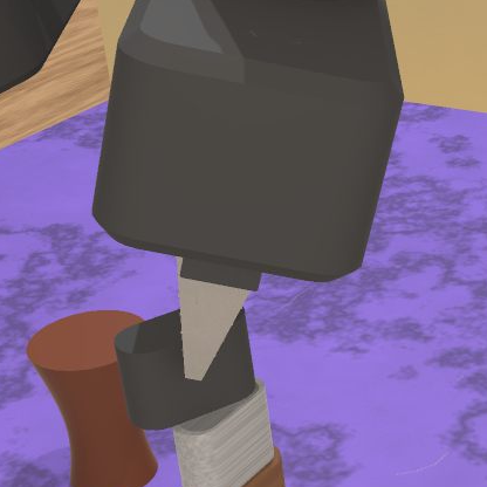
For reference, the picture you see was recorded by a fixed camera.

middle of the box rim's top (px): (219, 404)
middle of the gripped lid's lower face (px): (192, 400)
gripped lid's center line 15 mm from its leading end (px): (183, 348)
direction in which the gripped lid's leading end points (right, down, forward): [0.13, 0.90, 0.42]
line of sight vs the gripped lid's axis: 59.7°
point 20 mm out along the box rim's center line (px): (208, 333)
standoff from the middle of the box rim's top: 1.1 mm
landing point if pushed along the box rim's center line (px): (193, 404)
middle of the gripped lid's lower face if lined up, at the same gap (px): (218, 400)

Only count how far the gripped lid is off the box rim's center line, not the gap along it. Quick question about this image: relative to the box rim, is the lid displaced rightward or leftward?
It's displaced leftward.

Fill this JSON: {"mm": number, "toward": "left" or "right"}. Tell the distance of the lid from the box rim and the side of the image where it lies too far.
{"mm": 6.2, "toward": "left"}

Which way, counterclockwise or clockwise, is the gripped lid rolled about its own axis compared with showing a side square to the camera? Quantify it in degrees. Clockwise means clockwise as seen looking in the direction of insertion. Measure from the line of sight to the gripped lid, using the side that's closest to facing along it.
20.2° counterclockwise

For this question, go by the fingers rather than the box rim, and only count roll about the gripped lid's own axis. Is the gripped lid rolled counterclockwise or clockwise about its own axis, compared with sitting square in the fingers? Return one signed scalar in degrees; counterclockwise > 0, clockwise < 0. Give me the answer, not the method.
29.8

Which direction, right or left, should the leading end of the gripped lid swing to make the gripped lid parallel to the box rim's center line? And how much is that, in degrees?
0.5° left

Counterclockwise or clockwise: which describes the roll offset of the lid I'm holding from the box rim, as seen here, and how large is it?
Clockwise, 25.9°.

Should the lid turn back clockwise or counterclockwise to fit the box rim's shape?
counterclockwise
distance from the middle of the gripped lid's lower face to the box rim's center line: 6.5 mm
